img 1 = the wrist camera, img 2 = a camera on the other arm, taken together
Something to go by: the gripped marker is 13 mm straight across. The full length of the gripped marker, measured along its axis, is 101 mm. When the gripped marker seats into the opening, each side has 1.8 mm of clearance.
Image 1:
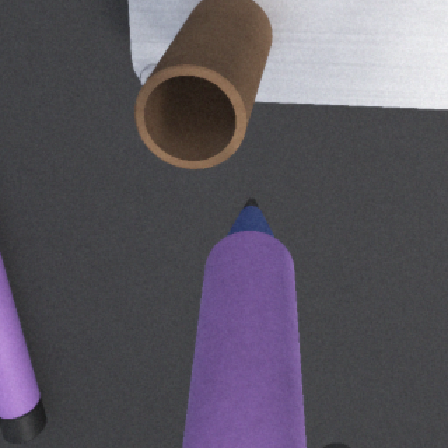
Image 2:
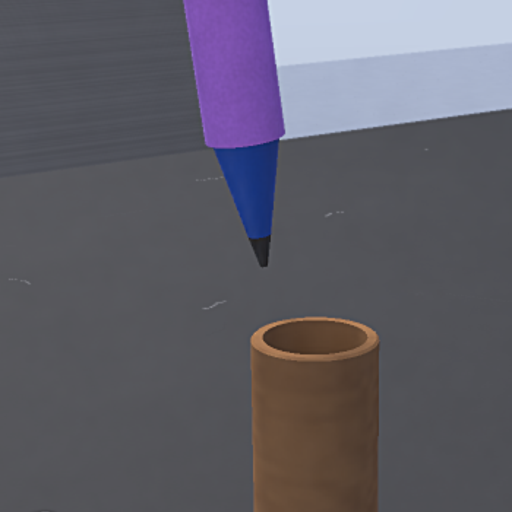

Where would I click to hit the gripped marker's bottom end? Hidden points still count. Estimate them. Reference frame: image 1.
[251, 201]
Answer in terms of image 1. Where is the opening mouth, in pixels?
[189, 118]
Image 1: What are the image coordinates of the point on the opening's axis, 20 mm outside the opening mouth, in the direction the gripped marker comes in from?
[164, 172]
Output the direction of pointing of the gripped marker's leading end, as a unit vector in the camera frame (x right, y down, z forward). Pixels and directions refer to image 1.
[-0.01, -0.25, 0.97]
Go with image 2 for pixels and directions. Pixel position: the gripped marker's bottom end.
[263, 266]
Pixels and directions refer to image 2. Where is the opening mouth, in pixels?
[314, 336]
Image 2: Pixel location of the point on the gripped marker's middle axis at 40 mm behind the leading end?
[229, 26]
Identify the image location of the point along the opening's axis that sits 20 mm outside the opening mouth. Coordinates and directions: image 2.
[314, 213]
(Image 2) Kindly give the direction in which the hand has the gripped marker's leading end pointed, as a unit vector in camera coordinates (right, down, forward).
[0.13, 0.95, 0.30]
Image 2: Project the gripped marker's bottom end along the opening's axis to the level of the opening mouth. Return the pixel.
[264, 309]
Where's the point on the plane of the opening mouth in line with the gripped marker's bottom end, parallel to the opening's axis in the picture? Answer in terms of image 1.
[256, 179]
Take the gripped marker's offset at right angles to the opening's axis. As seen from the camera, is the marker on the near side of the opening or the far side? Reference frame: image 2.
far
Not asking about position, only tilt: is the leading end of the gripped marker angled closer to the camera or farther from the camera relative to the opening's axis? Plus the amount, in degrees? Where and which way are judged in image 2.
Farther, 1 deg
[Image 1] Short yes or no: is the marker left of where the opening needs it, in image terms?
No
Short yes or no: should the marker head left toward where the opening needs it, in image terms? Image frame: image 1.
Yes
